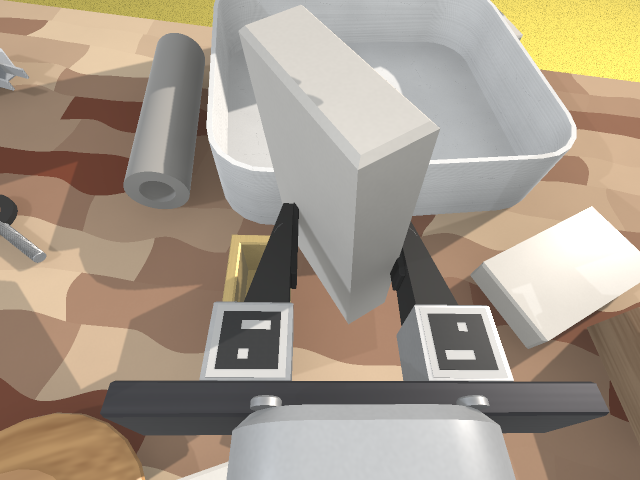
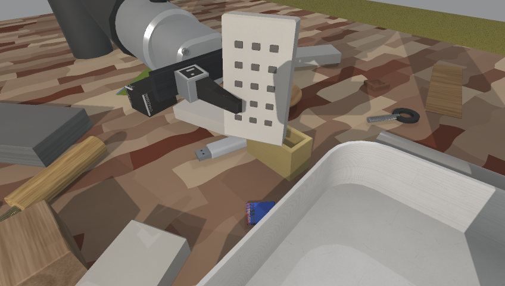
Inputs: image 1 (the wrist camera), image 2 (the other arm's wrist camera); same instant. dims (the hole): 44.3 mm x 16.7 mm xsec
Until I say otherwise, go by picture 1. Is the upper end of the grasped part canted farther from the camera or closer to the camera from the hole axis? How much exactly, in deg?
closer, 0.3 deg
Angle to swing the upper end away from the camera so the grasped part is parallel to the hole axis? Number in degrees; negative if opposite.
0.3
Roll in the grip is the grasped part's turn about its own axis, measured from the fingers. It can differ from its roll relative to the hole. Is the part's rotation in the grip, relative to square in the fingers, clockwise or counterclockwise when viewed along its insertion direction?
Counterclockwise
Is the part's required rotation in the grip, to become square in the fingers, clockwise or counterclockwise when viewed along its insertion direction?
Clockwise
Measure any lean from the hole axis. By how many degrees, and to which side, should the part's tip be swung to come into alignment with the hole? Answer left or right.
6.5 degrees, left
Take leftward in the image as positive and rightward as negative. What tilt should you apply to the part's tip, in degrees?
6.5°
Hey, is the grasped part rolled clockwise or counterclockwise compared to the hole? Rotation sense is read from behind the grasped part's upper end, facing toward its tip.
counterclockwise
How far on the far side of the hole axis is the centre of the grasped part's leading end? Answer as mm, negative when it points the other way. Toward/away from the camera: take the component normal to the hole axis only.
4.2
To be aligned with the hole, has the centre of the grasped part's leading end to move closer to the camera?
yes
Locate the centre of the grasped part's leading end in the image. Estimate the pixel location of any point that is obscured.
[334, 266]
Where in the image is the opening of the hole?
[256, 292]
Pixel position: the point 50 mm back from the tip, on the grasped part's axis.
[330, 180]
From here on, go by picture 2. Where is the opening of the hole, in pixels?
[277, 131]
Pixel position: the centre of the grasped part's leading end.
[255, 136]
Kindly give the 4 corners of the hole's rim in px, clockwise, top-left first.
[252, 124], [266, 117], [304, 138], [291, 147]
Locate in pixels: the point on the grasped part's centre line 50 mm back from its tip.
[258, 68]
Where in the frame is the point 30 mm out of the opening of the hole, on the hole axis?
[278, 99]
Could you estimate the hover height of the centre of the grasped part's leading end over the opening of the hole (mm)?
13.5 mm
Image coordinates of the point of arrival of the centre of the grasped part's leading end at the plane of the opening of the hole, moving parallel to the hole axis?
[255, 150]
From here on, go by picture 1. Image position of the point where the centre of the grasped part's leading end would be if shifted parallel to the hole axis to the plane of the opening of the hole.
[331, 281]
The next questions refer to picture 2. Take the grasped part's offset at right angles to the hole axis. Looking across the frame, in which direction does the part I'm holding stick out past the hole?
To the left.
